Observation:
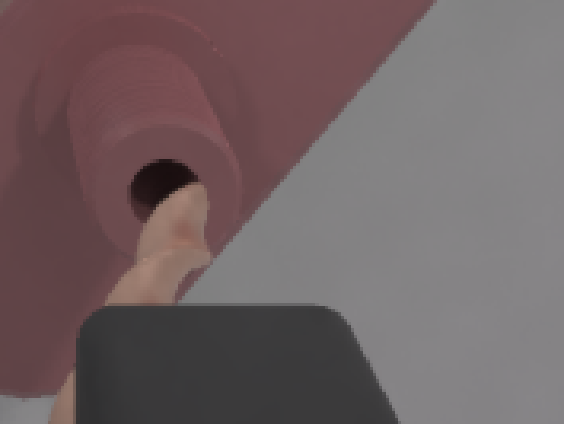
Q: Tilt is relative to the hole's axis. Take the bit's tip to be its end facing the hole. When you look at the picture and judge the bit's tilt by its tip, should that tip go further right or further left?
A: The tip should go further left.
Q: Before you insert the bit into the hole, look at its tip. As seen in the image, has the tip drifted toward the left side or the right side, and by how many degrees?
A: The right side, 16 degrees
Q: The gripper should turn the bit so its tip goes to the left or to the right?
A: So the tip goes to the left.
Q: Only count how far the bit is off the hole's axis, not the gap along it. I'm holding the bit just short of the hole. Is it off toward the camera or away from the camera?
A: It's off toward the camera.
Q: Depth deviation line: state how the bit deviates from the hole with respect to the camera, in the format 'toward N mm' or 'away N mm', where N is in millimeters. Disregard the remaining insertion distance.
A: toward 3 mm
